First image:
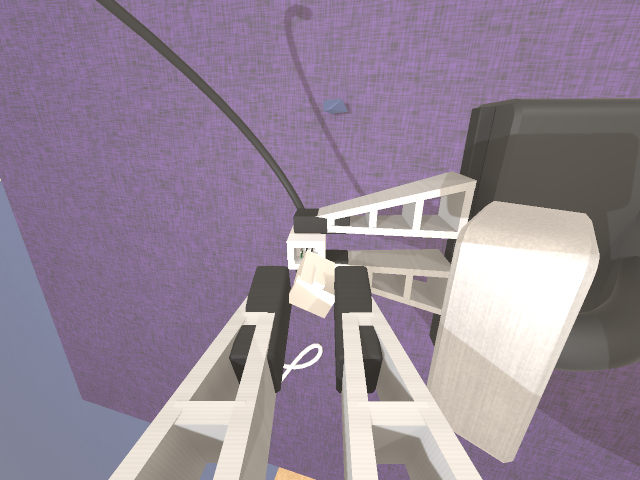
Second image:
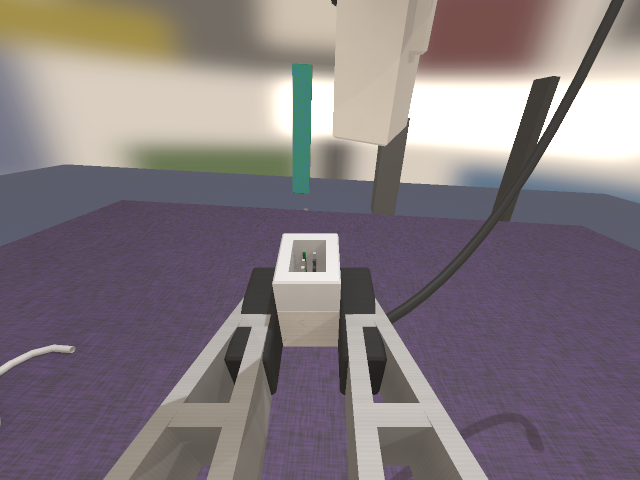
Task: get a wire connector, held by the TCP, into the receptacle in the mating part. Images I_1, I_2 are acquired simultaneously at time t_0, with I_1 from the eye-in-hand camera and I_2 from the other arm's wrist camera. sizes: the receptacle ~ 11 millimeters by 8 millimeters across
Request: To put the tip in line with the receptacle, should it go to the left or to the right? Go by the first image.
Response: left
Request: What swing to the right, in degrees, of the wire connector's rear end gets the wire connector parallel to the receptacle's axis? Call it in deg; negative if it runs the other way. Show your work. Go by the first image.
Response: Tip at [316, 265]
20 mm back along its center line: [311, 297]
If it were straight, that would be at [312, 298]
The difference has a component of 1.6 px to the left
At about 3.63 px/mm, that's 1.6 / 3.63 = 0.4 mm
Its rear end leans asin(0.4 / 20) = 1° that way, so its tip points to the right
So: 1
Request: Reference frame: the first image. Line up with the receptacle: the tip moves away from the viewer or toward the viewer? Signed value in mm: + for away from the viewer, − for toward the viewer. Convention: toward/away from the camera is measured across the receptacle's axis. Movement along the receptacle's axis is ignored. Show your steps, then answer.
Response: The first image: tip at [316, 265], receptacle at [306, 256]
The second image: tip at [371, 132], receptacle at [308, 254]
Let g be the gap along the axis, d the offset away from the first image's camera, and s the offset to the right in the first image
s ≈ 4.6 mm
In the first image it looks 2.3 mm out along the axis: 0.44 g + 0.9 d - 0.04 s = 2.3
In the second image it looks 17.1 mm out along the axis: 0.75 g + 0.16 d - 0.64 s = 17.1
Solving: g = 29.2 mm, d = -11.5 mm
So: 11.5
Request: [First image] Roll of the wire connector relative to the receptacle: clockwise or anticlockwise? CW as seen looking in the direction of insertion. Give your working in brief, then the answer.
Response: Across its tip, its midline runs from [302, 258] to [330, 271]
Matched to the receptacle, that would run from [301, 264] to [331, 265]
So it's rolled about 27° clockwise
So: clockwise
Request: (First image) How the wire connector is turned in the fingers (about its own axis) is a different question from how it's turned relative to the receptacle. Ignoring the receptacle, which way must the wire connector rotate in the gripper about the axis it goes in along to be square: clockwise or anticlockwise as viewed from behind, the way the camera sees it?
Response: anticlockwise
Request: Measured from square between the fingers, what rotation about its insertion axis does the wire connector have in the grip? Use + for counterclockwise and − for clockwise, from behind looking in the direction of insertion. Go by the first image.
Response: -27°
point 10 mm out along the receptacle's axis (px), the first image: [304, 266]
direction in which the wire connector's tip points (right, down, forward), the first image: [0.04, -0.37, 0.93]
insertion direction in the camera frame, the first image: [0.02, -0.39, 0.92]
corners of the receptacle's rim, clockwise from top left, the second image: [293, 240], [326, 240], [326, 271], [288, 271]
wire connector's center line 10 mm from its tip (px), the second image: [381, 46]
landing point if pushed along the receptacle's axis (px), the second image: [357, 275]
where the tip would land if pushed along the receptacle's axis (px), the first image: [319, 234]
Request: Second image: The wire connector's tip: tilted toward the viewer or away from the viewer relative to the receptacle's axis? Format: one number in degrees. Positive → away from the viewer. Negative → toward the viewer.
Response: -1
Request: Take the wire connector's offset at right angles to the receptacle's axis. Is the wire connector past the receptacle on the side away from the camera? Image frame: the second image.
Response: No
